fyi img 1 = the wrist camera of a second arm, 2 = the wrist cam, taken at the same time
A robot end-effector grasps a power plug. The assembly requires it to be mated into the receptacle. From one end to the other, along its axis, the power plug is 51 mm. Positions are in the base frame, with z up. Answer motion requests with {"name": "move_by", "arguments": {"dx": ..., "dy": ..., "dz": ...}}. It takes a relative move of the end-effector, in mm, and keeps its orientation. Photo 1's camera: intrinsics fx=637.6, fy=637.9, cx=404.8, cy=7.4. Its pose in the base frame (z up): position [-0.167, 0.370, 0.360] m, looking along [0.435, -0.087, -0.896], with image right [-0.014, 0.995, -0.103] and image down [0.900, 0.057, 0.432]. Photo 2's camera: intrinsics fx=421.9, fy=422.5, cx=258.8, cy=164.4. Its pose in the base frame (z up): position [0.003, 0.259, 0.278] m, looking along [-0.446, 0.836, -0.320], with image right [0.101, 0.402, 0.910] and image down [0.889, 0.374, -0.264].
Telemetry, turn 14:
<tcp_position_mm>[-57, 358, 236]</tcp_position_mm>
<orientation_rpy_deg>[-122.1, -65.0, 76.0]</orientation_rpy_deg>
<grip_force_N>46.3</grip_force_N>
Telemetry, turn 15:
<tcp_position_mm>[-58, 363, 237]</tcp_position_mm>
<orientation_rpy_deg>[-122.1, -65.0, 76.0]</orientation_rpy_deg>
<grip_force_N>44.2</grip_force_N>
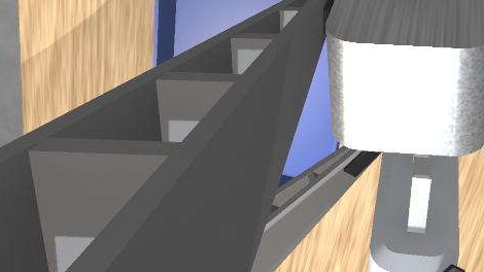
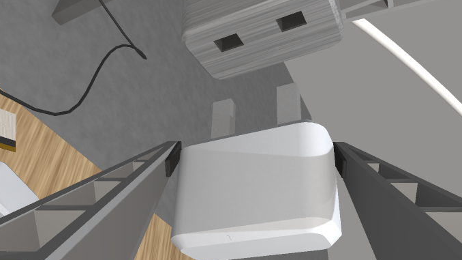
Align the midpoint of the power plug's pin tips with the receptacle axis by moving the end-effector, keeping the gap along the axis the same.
{"name": "move_by", "arguments": {"dx": 0, "dy": -6, "dz": 5}}

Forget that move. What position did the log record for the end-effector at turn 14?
[-57, 358, 236]
